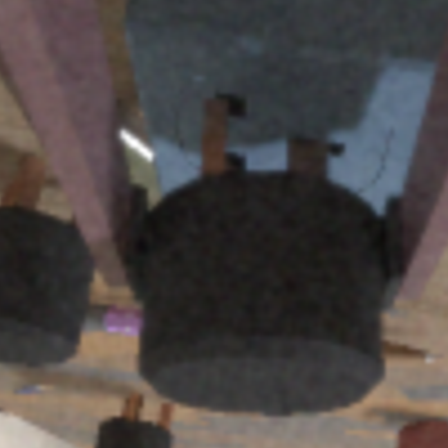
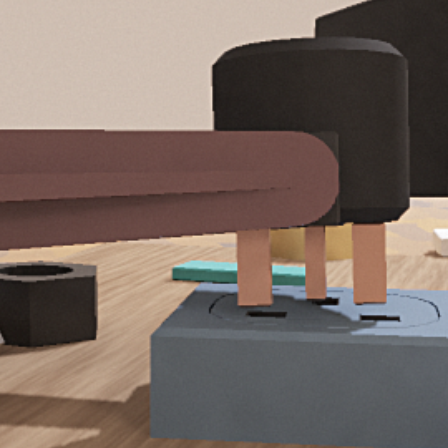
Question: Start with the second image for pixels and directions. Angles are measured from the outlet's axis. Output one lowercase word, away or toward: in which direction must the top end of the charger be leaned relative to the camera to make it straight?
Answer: toward

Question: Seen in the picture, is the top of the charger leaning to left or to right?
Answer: left

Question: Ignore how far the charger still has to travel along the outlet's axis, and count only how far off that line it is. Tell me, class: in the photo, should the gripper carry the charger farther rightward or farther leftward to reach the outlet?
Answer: It should carry it farther rightward.

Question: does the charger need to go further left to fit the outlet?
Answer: no

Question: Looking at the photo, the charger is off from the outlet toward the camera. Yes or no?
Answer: Yes

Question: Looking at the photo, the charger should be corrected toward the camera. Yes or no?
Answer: No

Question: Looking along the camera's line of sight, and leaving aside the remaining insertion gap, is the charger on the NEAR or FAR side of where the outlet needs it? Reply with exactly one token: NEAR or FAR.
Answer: NEAR
